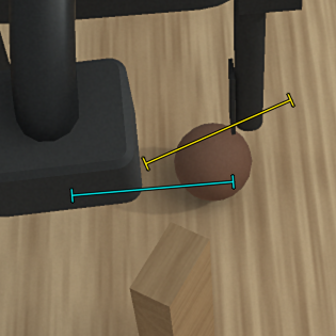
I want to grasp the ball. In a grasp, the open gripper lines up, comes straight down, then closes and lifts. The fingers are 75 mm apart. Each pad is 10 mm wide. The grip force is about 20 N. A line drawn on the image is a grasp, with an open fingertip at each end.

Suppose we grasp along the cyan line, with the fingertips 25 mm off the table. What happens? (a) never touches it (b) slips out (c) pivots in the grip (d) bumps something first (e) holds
d
